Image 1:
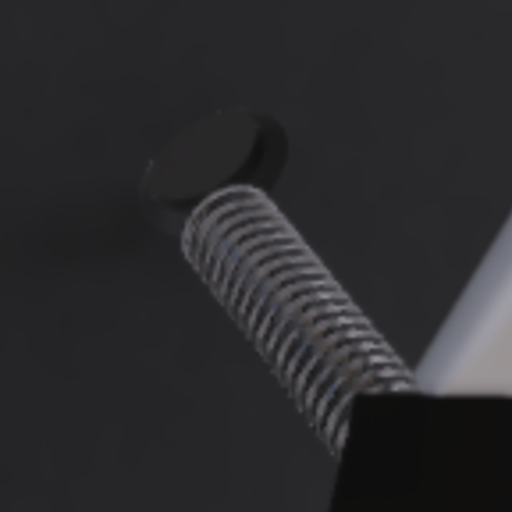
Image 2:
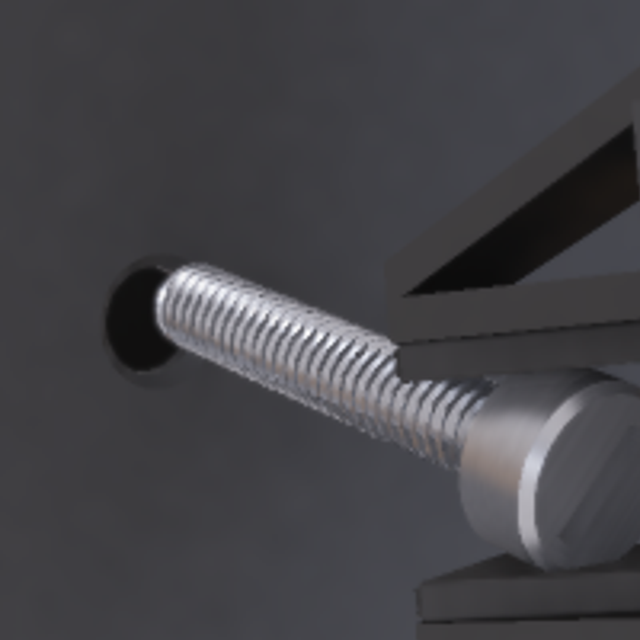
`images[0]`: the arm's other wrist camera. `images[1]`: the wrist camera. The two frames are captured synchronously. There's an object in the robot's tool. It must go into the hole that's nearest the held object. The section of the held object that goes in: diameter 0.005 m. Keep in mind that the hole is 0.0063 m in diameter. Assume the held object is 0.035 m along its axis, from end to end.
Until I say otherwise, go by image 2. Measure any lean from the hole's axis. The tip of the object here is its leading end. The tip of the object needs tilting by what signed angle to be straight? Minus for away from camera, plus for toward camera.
-1.6°

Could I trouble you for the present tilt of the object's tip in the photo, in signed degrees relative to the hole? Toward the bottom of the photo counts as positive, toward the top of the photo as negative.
-9.2°

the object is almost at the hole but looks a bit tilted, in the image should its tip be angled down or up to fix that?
its tip should be angled down.

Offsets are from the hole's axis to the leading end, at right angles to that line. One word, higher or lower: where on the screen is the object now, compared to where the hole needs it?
higher

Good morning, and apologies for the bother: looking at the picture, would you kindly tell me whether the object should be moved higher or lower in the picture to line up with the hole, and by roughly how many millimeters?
Lower, by 1.3 mm

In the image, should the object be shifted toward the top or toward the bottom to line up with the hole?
Toward the bottom
